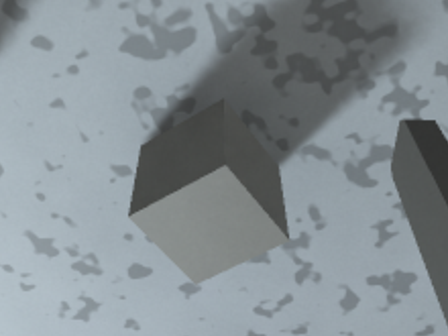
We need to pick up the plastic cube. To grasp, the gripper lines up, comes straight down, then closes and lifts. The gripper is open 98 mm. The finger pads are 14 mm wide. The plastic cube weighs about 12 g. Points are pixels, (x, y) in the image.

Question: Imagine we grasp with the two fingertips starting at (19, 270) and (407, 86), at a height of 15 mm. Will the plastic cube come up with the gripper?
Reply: Yes.
